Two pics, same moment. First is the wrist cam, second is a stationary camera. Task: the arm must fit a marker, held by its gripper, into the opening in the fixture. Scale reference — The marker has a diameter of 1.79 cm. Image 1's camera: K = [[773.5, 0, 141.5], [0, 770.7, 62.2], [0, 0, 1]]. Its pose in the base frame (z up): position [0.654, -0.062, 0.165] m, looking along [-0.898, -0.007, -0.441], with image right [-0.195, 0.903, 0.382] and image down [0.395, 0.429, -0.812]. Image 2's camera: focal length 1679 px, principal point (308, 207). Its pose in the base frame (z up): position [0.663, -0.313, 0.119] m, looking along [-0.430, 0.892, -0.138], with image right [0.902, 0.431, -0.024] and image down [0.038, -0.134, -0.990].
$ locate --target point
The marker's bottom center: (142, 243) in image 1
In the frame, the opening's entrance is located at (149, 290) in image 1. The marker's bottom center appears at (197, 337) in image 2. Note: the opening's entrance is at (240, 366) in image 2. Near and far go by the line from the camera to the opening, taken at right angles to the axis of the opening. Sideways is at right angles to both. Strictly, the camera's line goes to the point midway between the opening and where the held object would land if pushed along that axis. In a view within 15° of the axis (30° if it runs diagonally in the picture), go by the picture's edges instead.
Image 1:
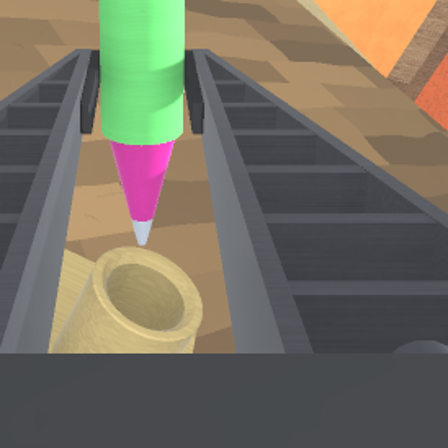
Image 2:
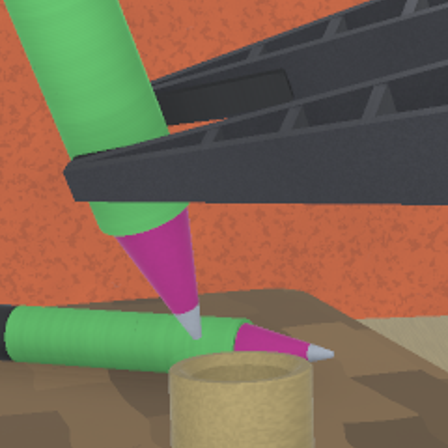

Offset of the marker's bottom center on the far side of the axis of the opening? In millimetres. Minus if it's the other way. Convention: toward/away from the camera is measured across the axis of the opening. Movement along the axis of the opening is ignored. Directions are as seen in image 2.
-2.2

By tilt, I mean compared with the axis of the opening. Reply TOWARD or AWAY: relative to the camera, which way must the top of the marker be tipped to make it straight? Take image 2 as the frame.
AWAY

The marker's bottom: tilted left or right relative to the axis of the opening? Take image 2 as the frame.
Right

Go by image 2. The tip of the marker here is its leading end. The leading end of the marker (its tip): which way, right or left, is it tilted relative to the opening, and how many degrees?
Right, 17°

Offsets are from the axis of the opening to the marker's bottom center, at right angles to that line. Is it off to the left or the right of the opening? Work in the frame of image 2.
left

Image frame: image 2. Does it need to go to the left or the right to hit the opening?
right
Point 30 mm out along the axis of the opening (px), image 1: (204, 192)
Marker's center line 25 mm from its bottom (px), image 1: (142, 143)
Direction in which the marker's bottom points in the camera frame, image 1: [0.00, 0.96, 0.29]
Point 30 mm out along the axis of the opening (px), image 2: (235, 209)
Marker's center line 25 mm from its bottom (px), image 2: (151, 224)
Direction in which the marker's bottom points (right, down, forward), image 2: [0.30, 0.85, 0.44]
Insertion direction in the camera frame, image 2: [0.02, 0.99, 0.14]
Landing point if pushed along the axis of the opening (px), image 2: (198, 370)
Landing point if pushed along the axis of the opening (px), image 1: (131, 262)
